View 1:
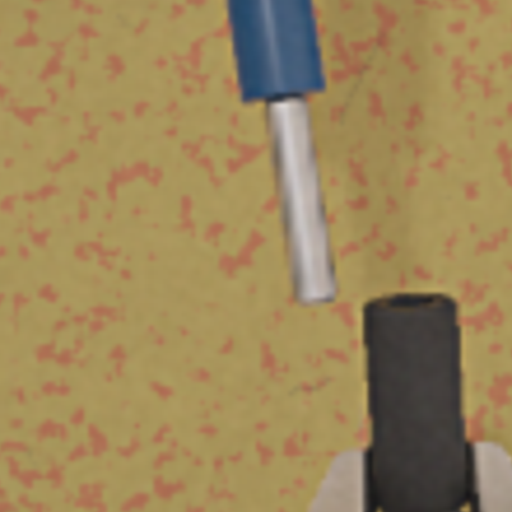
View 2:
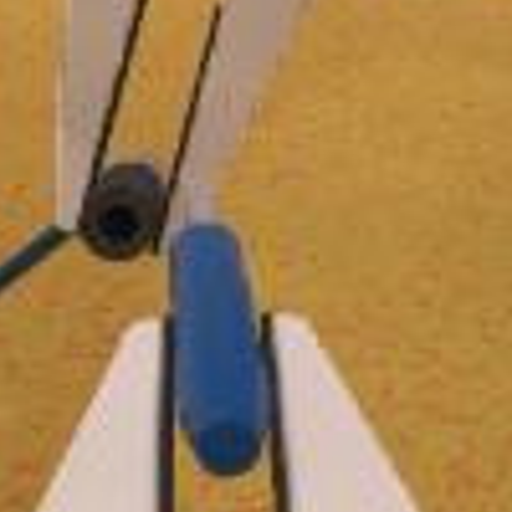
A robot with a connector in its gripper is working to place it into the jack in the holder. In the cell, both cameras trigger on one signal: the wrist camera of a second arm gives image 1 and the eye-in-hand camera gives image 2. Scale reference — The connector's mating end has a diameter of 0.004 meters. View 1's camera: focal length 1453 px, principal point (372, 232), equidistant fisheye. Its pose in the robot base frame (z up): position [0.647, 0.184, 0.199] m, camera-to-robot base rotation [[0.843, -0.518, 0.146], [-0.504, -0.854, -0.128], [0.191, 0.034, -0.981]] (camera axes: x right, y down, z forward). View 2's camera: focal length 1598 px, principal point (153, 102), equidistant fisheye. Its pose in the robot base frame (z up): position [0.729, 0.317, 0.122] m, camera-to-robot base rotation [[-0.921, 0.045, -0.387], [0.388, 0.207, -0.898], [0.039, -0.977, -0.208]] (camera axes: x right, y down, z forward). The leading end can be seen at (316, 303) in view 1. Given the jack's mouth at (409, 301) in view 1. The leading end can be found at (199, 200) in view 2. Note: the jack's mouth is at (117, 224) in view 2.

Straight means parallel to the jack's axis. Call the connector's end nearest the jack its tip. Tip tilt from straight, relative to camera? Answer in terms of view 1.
8° toward the camera.
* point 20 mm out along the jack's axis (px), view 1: (396, 77)
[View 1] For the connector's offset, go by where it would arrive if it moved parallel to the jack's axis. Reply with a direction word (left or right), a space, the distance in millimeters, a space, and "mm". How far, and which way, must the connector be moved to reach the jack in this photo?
right 8.1 mm
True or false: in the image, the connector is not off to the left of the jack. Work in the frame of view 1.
False
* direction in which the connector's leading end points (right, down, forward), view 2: [-0.01, -0.25, 0.97]
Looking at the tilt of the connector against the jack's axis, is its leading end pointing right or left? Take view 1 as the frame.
right
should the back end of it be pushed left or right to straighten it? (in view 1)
right
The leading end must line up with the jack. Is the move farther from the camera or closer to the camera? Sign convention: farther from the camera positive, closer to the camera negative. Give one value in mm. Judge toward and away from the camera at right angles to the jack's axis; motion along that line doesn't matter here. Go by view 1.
4.9
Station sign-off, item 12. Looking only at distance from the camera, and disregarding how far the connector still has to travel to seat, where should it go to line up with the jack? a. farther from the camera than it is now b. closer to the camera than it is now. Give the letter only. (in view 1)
a
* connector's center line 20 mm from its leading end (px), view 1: (280, 73)
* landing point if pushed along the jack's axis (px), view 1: (317, 320)
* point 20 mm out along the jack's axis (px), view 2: (103, 258)
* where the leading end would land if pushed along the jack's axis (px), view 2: (199, 198)
